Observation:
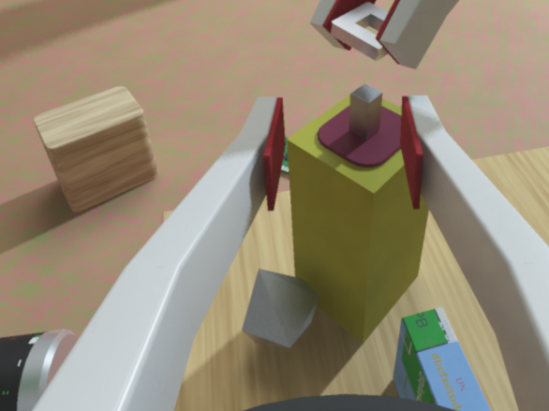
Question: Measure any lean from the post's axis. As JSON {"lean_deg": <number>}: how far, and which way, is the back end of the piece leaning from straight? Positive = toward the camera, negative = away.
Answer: {"lean_deg": 4}

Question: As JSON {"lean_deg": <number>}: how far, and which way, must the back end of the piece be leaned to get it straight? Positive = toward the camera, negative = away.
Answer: {"lean_deg": -4}

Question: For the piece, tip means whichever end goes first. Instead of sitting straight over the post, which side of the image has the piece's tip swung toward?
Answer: Left

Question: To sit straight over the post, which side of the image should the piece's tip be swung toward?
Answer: Right

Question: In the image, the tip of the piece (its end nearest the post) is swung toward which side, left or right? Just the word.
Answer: left

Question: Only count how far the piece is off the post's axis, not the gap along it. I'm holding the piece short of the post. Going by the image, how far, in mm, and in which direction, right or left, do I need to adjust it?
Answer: 0.6 mm, left

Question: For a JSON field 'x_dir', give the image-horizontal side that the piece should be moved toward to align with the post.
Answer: left

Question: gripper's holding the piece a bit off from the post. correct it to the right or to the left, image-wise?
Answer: to the left
